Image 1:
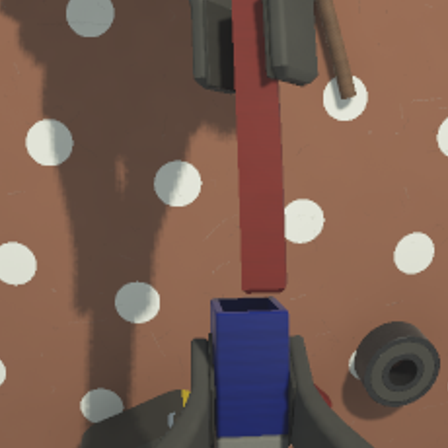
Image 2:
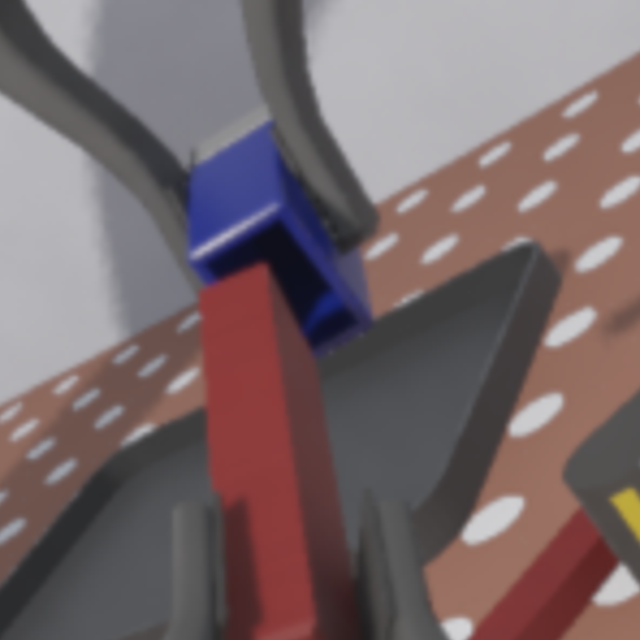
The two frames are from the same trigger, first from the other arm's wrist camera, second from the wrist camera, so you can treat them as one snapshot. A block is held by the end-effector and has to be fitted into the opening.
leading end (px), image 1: [265, 290]
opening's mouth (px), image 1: [247, 304]
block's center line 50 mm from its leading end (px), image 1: [257, 62]
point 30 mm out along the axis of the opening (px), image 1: [244, 164]
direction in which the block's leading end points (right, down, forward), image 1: [0.02, 0.98, -0.21]
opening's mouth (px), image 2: [282, 294]
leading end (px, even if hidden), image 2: [257, 322]
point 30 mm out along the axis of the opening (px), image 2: [295, 428]
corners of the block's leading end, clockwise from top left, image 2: [207, 289], [260, 267], [305, 353], [254, 374]
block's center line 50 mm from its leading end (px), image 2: [291, 594]
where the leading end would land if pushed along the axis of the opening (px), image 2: [256, 310]
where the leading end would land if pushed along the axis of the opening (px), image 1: [265, 303]
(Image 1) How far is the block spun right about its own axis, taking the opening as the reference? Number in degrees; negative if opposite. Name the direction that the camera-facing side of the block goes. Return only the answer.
-9.9
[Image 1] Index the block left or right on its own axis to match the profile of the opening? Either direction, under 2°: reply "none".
right
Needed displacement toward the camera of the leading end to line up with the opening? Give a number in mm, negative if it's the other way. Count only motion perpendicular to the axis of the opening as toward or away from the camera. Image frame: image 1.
0.6
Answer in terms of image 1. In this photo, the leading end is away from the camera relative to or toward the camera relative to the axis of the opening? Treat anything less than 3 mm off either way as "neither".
neither
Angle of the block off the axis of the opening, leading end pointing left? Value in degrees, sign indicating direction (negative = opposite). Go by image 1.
-0.7
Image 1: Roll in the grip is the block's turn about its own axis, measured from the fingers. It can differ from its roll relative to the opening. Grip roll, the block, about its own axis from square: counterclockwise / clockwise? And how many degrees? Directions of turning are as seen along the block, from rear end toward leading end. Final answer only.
counterclockwise, 25.2°
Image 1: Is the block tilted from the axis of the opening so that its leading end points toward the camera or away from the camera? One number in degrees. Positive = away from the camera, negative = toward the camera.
-3.1
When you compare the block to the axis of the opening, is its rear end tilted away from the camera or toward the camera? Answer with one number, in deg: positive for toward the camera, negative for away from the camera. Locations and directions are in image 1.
-3.1
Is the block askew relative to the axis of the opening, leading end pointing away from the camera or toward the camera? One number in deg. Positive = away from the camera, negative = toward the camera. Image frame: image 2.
-2.5
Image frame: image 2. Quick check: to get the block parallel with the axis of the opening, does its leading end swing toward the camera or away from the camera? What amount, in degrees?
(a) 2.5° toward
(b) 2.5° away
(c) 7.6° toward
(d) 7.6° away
b
